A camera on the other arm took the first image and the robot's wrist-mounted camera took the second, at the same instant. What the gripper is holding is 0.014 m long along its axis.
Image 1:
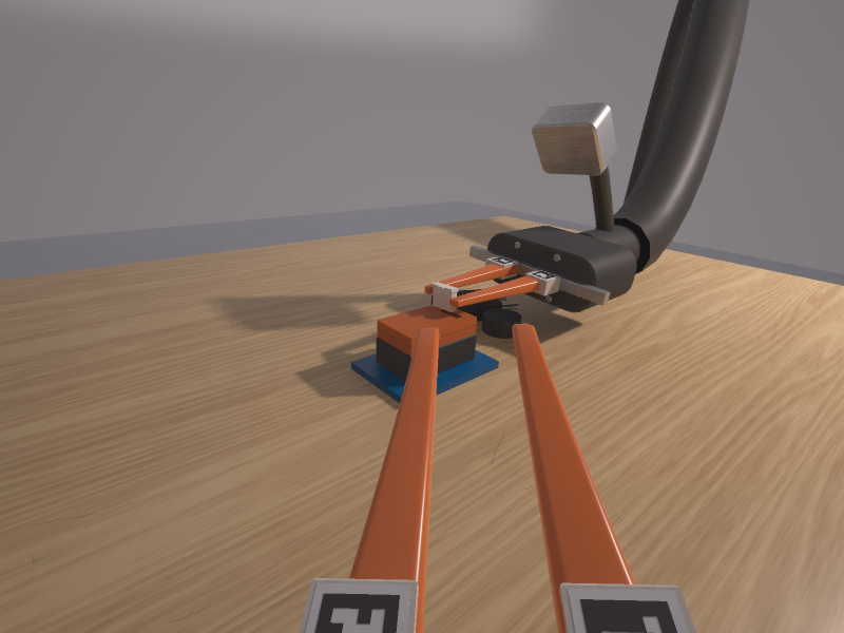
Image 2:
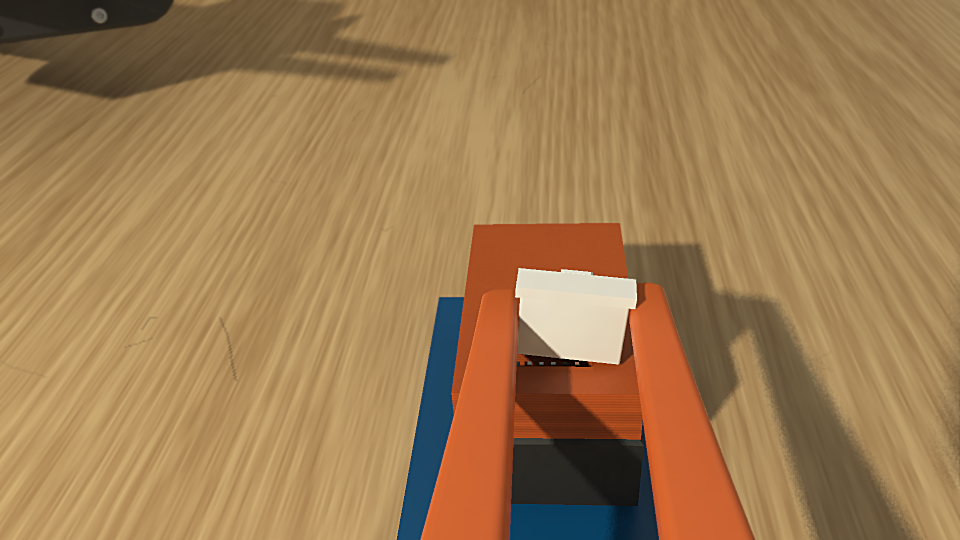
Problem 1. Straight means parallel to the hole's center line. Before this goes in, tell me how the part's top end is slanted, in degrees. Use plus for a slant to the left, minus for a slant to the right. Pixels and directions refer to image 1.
+3°

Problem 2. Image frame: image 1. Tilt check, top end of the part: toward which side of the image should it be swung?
Right

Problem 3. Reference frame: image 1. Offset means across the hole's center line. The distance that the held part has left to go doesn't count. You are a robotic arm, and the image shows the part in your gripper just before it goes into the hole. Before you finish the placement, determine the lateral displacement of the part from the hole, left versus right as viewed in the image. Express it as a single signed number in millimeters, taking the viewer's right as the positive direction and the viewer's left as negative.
-3 mm

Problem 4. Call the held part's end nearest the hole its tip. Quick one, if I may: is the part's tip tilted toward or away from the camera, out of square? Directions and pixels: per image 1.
Toward

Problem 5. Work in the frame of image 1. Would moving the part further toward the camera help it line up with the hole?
Yes
